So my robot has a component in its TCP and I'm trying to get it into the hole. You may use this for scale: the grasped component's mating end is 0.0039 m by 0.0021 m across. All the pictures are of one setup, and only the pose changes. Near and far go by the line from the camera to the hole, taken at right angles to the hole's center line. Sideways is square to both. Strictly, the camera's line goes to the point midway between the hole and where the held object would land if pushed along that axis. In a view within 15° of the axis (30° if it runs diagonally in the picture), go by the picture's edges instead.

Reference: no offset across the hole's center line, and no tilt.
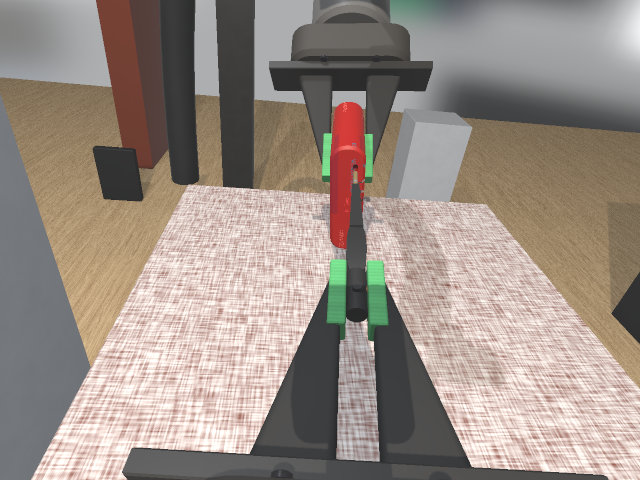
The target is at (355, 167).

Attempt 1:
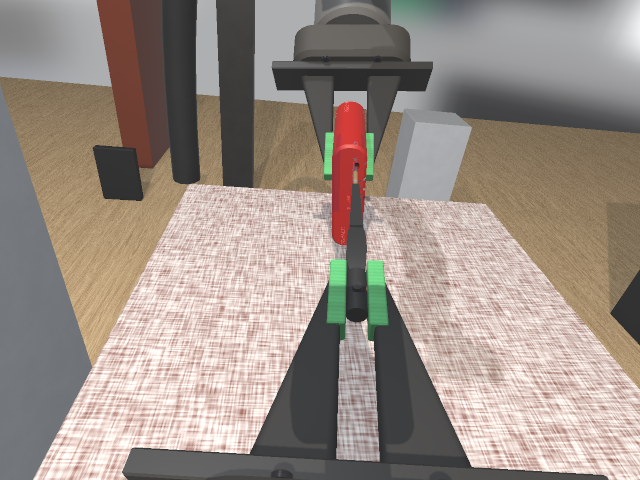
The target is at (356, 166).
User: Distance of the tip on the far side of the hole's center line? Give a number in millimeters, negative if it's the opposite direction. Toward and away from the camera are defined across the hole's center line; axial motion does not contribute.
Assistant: -1.8

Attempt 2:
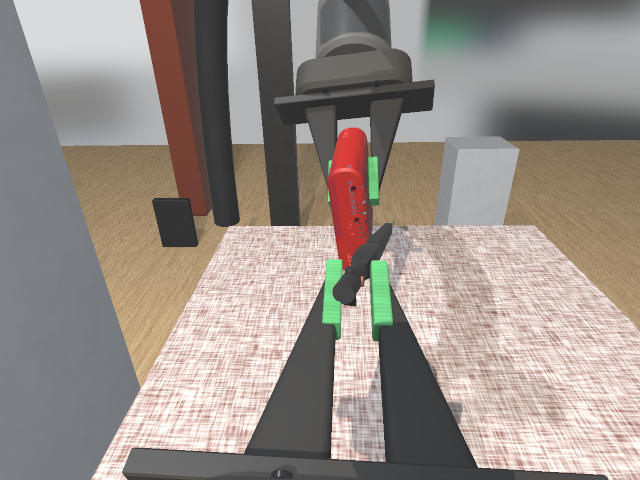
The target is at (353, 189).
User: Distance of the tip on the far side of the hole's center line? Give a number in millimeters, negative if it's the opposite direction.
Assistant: +17.8

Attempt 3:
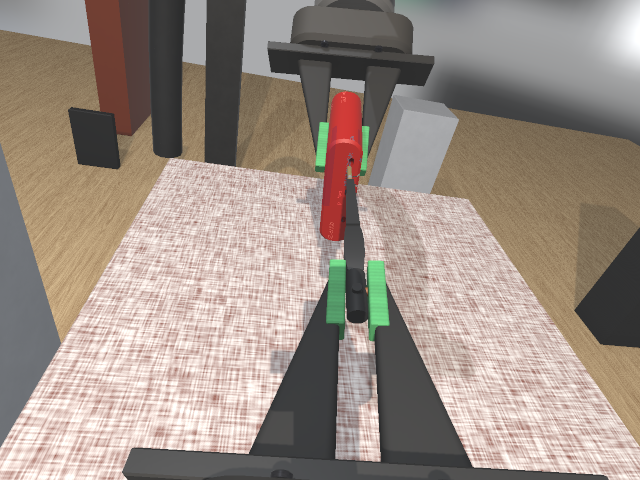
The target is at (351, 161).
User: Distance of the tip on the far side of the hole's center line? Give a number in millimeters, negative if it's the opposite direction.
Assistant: +0.6

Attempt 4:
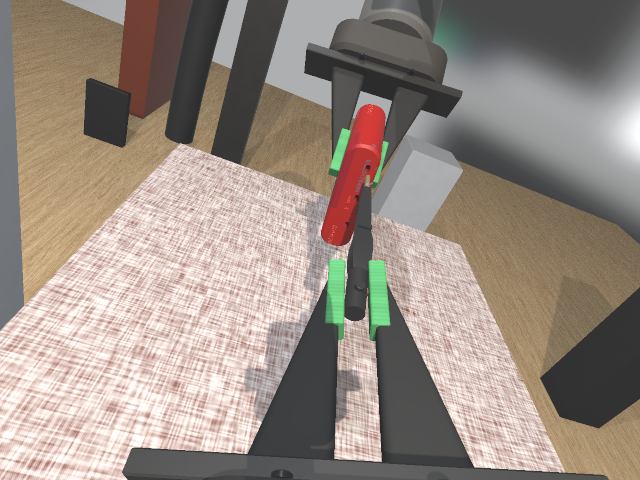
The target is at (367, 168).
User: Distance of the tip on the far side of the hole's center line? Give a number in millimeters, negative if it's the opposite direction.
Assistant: +1.2

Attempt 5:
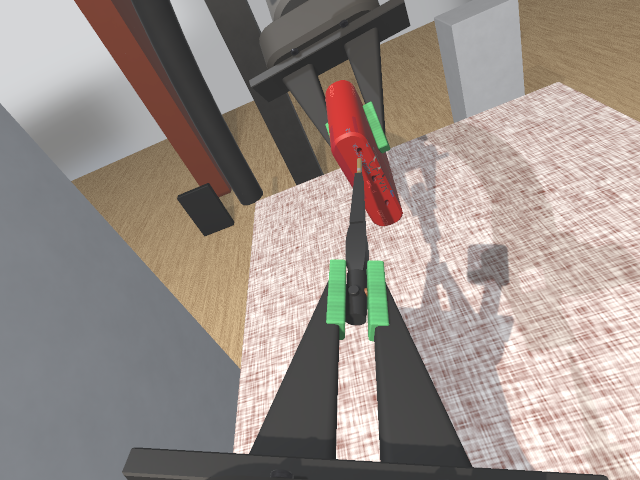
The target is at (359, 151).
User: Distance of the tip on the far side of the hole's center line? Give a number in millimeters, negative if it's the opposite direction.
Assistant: +1.7

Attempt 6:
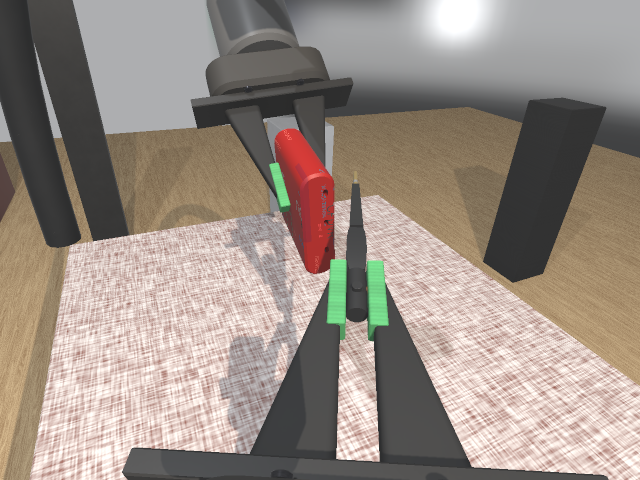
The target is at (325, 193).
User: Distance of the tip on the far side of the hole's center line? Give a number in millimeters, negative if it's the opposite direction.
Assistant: -0.6

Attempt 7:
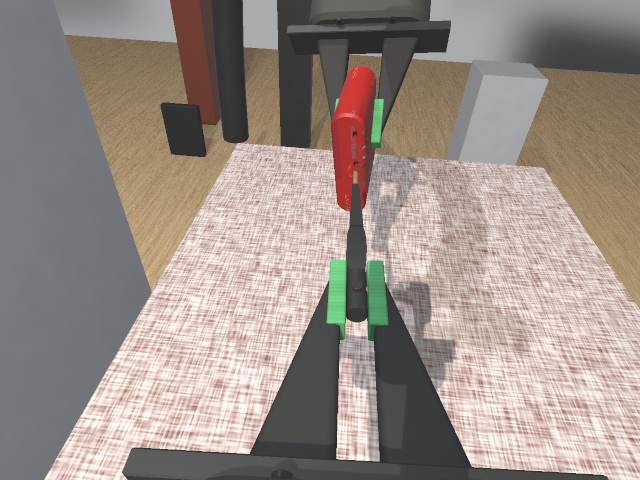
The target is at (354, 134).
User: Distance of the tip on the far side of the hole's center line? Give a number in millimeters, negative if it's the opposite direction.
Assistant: +5.5
